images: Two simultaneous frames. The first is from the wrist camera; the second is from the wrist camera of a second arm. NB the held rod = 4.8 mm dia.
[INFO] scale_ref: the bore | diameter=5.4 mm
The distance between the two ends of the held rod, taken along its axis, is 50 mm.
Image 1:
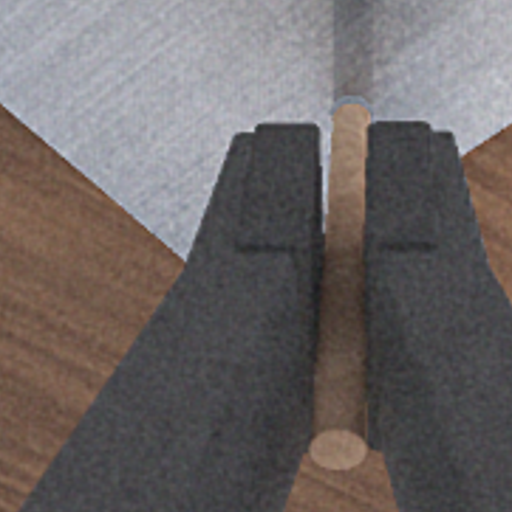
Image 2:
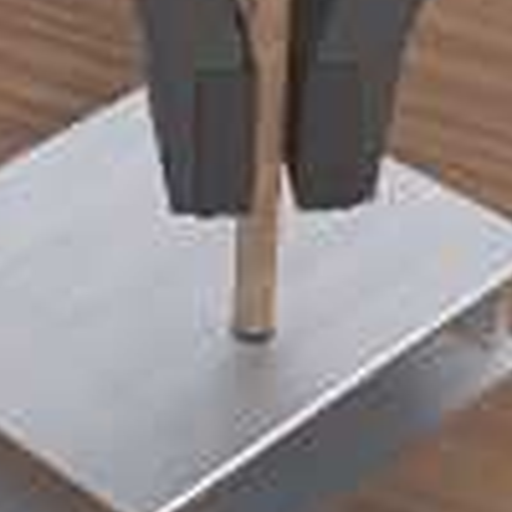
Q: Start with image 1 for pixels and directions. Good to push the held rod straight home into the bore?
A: Yes. It's lined up and straight, so push it straight in.
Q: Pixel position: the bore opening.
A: [351, 113]
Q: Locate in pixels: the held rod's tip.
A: [351, 119]
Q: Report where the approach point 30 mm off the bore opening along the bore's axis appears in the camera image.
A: [344, 276]
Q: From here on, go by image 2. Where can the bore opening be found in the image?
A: [252, 330]
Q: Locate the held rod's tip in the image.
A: [253, 320]
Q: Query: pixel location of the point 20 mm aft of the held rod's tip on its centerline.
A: [259, 182]
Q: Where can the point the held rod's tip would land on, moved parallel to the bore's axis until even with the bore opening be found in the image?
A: [253, 330]
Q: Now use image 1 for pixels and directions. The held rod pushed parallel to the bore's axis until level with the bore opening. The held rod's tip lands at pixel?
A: [352, 113]
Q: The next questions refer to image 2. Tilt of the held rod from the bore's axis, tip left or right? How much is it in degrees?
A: 0 deg
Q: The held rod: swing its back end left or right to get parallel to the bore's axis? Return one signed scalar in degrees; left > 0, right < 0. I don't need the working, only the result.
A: 0
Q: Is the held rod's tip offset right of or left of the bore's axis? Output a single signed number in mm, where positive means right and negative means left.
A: 0
